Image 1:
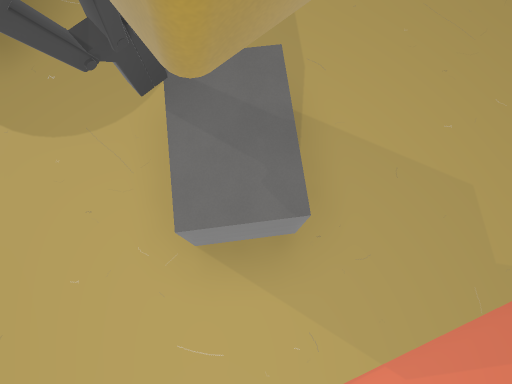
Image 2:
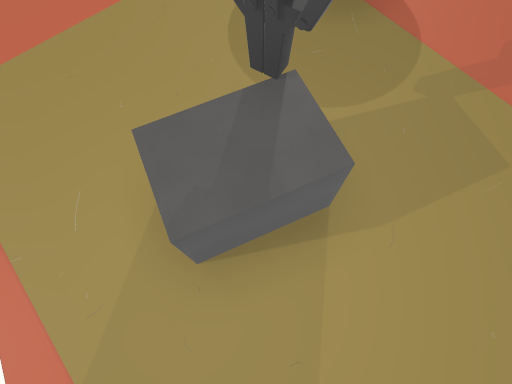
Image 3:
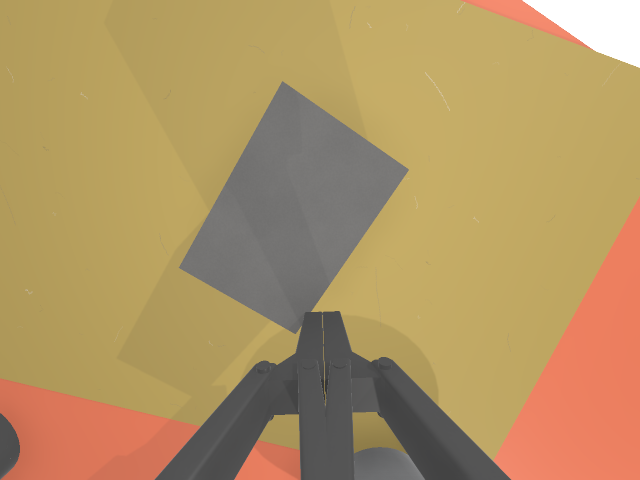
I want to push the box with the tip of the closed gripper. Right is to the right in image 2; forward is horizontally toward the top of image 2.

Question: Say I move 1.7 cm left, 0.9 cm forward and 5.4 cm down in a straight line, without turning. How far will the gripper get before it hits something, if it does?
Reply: About 0.1 cm
